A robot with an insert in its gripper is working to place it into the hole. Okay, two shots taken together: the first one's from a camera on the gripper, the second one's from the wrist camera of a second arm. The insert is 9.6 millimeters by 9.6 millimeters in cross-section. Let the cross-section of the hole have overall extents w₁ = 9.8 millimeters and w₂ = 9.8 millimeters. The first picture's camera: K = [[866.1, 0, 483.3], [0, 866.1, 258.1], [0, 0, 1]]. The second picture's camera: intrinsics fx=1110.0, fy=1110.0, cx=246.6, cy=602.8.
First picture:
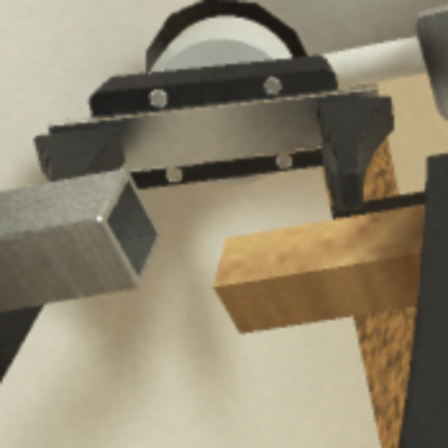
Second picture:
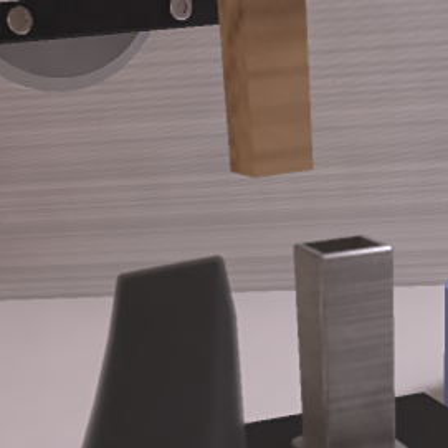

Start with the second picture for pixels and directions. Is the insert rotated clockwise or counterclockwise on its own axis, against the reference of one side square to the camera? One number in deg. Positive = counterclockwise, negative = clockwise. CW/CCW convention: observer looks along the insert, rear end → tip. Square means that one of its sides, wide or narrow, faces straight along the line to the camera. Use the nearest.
23
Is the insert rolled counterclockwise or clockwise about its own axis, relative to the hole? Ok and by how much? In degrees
Counterclockwise, 5 degrees
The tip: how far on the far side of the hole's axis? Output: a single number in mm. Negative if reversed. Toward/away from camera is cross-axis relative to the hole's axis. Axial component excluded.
1
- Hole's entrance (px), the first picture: [133, 228]
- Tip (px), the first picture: [232, 286]
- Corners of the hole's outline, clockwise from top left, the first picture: [128, 179], [157, 234], [138, 277], [106, 220]
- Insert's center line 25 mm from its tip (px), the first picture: [408, 257]
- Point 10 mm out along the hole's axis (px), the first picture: [203, 216]
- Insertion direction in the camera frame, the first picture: [-0.98, 0.16, 0.09]
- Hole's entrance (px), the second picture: [342, 244]
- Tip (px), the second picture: [271, 171]
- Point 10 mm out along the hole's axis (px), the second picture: [339, 176]
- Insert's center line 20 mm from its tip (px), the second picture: [262, 23]
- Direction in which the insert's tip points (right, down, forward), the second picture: [0.07, 0.88, 0.48]
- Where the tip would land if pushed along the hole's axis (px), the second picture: [275, 248]
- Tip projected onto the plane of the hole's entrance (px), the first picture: [154, 298]
